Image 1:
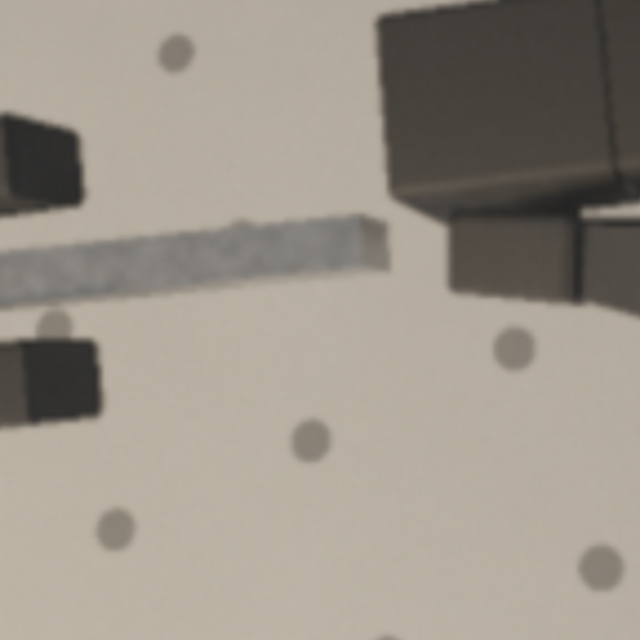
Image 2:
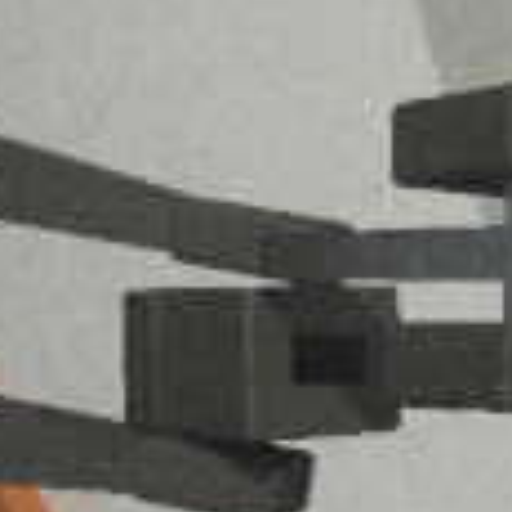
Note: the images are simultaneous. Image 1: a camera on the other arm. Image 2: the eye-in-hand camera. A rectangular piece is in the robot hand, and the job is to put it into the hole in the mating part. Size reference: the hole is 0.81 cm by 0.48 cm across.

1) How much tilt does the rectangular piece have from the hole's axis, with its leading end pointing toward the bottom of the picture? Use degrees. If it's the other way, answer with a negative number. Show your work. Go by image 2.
Leading end at (294, 258)
20 mm back along its center line: (434, 255)
If it were straight, that would be at (434, 252)
The difference has a component of 3.9 px toward the bottom of the picture
At about 12.81 px/mm, that's 3.9 / 12.81 = 0.3 mm
Its rear end leans asin(0.3 / 20) = 1° that way, so its leading end points toward the top of the picture
=> -1

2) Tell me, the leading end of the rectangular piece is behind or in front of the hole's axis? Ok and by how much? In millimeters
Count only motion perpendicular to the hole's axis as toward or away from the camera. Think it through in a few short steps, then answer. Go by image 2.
Image 2: leading end at (294, 258), hole at (328, 361)
Image 1: leading end at (376, 244), hole at (410, 126)
Let g be the gap along the axis, d the offset away from image 2's camera, and s the offset downward in image 2
s ≈ -9.2 mm
In image 2 it looks -3.3 mm out along the axis: 0.56 g + 0.82 d + 0.04 s = -3.3
In image 1 it looks 3.6 mm out along the axis: 0.97 g - 0.24 d - 0.05 s = 3.6
Solving: g = 2.0 mm, d = -4.9 mm
=> In front, 4.9 mm

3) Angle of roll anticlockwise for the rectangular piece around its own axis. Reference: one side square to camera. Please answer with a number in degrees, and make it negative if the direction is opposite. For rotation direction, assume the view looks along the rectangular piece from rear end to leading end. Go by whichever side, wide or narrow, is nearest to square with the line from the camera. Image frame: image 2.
-3

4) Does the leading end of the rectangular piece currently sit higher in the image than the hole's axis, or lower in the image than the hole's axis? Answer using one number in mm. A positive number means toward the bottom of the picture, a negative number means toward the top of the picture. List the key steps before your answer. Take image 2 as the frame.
Leading end at (294, 258), hole at (328, 361)
Gap along the axis ≈ 2.0 mm
Pushed straight in, it lands at (282, 258)
Its miss has a component of 102.7 px toward the top of the picture
Scale that way ≈ 11.22 px/mm
Offset = 102.7 / 11.22 = 9.2 mm
=> -9.2

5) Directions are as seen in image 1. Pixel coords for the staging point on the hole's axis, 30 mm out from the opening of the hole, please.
(43, 174)

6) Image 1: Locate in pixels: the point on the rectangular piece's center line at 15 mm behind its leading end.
(181, 263)

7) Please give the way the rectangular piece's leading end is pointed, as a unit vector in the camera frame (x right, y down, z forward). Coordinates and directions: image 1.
[0.98, -0.10, -0.19]

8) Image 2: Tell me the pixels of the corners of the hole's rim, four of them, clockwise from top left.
(290, 336), (363, 333), (364, 386), (291, 390)

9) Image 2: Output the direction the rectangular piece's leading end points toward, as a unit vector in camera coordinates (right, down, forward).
[-0.63, -0.03, 0.78]

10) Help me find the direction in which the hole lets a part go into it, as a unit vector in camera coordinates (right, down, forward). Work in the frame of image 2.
[-0.63, -0.02, 0.78]

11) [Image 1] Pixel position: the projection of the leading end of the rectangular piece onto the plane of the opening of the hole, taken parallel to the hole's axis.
(403, 240)
